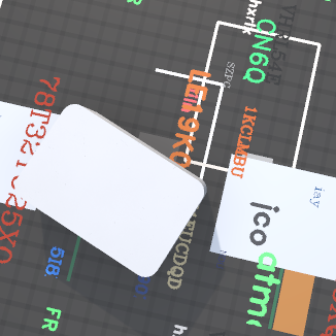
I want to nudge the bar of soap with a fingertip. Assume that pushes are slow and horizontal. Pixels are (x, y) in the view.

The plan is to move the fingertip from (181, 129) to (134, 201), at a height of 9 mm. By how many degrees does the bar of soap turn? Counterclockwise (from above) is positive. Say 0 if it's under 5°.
-27
